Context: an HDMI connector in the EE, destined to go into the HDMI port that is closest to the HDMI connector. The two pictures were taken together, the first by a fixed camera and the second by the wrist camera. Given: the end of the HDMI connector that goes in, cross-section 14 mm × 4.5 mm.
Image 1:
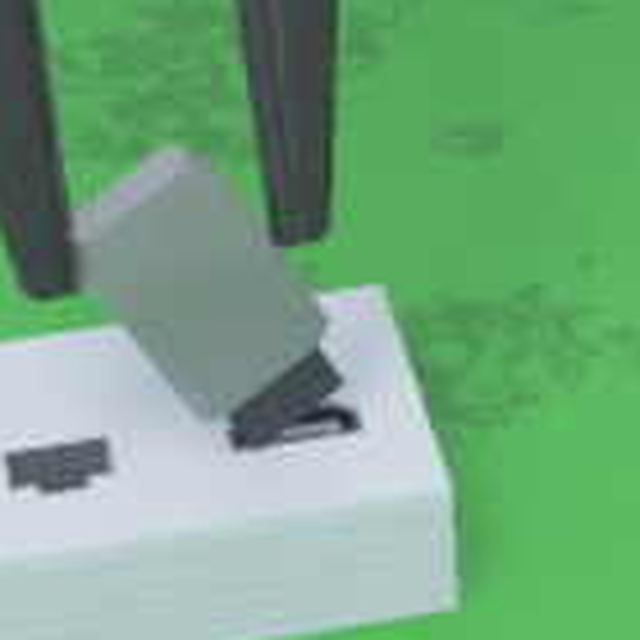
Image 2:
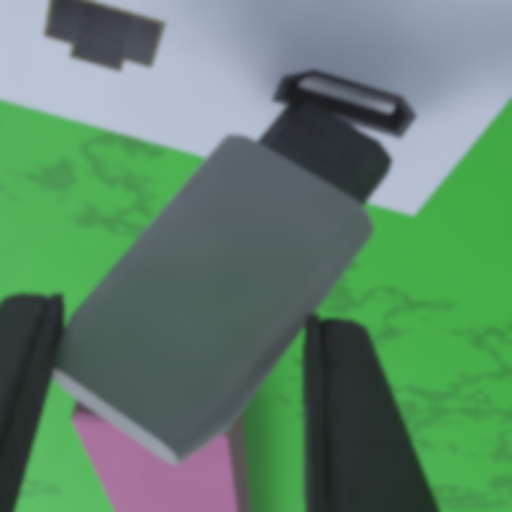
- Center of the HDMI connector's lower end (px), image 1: (294, 409)
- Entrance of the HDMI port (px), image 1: (293, 425)
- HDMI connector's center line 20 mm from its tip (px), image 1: (218, 311)
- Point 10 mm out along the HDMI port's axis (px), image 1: (288, 358)
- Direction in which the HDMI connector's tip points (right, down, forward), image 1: [0.42, 0.69, 0.58]
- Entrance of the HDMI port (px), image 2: (347, 101)
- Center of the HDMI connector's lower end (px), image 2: (341, 131)
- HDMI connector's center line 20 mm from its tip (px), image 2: (242, 253)
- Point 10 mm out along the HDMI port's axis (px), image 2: (340, 170)
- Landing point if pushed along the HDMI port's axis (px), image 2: (343, 109)
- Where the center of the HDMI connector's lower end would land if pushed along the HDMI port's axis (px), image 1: (296, 431)
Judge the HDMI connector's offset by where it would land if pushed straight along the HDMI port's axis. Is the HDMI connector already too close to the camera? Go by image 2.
No
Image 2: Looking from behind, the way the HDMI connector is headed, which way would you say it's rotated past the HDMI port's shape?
Counterclockwise.
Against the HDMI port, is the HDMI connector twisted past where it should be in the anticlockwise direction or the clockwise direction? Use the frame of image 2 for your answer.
anticlockwise
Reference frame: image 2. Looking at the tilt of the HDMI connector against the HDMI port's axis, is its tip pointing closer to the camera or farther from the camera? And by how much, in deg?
1° closer
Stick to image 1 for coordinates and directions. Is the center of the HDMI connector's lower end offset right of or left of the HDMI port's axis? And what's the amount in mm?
0.2 mm right
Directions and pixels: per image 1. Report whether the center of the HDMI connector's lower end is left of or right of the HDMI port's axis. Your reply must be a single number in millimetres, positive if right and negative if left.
0.2
